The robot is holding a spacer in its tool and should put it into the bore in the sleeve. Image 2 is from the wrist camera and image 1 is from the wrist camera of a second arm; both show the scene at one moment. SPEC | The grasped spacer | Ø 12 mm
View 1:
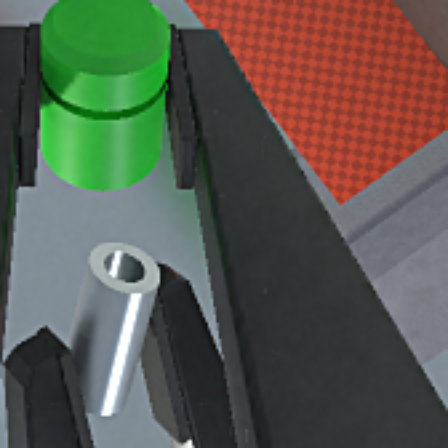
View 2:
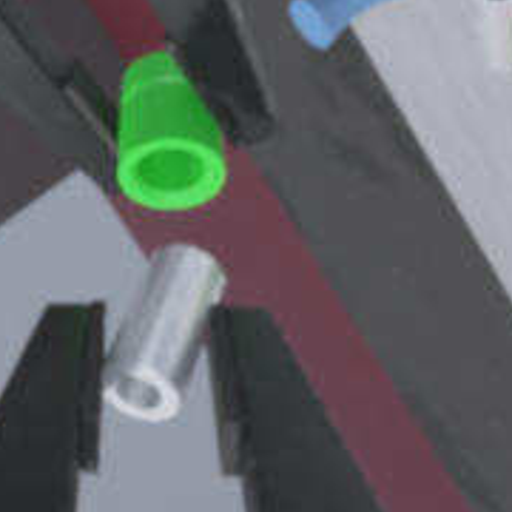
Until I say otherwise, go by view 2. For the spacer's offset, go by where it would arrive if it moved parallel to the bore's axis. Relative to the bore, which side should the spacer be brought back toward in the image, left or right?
Left
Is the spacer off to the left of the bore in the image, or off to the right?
It's off to the right.
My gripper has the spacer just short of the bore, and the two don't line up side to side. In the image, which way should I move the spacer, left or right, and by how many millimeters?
Left, 2.2 mm
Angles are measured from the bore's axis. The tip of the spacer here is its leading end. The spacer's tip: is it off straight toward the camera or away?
Away, by 9°.
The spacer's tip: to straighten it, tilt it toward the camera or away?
Toward, by 9°.
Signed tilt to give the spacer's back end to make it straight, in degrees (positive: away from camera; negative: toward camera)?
+9°
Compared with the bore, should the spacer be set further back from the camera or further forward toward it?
Further back
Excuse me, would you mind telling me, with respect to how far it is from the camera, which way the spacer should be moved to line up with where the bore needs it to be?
Farther from the camera
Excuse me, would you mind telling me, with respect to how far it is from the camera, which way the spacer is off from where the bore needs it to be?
Too near the camera
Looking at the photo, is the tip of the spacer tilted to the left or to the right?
To the right.
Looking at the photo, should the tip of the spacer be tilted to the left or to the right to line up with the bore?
To the left.
